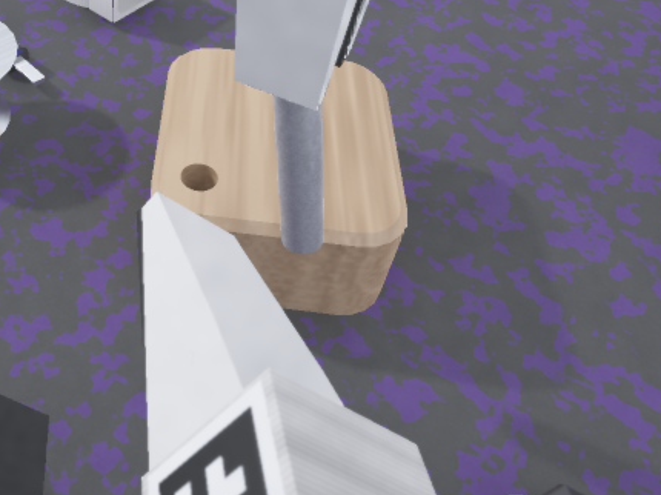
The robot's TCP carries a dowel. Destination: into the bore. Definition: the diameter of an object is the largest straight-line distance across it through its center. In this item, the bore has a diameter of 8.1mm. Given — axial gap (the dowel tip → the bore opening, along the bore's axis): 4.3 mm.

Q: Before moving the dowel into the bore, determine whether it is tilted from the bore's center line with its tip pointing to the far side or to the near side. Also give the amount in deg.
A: 0 degrees
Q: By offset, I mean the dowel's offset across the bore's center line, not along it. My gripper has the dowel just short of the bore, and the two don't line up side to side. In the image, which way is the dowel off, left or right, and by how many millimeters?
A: Right, 22.3 mm
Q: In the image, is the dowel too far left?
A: No
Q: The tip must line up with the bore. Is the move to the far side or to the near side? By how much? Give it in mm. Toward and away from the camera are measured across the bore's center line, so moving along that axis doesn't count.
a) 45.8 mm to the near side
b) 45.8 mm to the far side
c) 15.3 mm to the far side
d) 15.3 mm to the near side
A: c
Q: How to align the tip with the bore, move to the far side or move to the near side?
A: Far side
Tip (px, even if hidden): (302, 240)
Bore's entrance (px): (199, 177)
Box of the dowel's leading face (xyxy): [285, 228, 319, 253]
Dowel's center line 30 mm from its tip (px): (298, 120)
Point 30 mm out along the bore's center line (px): (211, 66)
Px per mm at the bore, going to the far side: 3.4
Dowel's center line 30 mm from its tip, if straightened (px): (333, 124)
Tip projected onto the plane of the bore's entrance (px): (298, 254)
